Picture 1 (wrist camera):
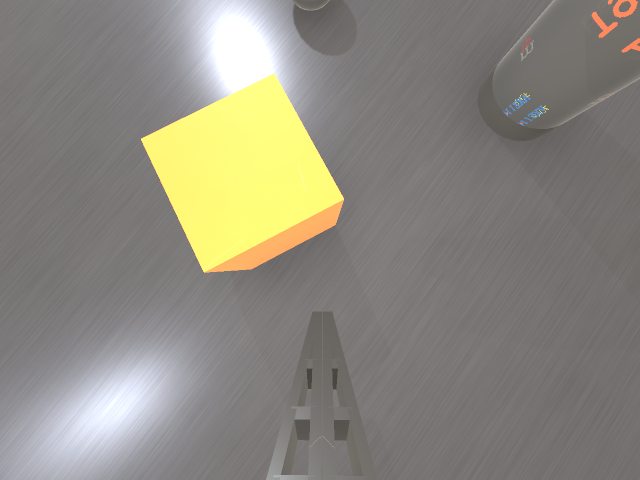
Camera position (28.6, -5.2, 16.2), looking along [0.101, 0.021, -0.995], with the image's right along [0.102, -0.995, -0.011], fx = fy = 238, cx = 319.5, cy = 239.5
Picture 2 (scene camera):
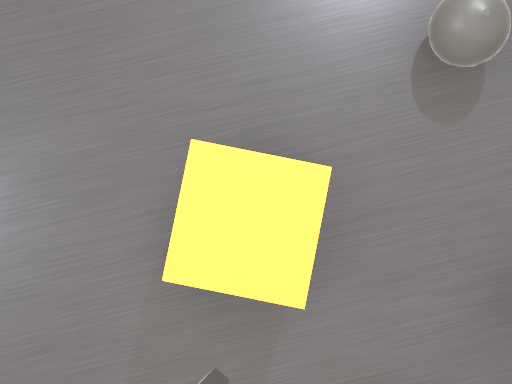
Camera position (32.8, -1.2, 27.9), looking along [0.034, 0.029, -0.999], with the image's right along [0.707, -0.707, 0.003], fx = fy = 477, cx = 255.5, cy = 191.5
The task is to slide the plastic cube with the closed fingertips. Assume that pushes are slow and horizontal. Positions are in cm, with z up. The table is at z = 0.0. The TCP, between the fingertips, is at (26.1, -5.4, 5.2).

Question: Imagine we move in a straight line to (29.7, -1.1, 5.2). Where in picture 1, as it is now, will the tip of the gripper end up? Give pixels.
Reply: (238, 232)

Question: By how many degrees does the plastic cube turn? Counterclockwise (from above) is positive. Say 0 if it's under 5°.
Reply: -16

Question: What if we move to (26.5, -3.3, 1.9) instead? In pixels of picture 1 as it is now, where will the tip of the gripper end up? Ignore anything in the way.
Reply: (286, 297)

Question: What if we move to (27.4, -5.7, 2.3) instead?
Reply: (329, 285)

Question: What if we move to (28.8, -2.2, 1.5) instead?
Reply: (273, 256)

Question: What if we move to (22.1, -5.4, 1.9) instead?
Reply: (315, 378)

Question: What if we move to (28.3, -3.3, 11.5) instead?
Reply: (225, 266)

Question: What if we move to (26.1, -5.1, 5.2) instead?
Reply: (315, 319)

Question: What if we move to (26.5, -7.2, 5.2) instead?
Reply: (361, 315)
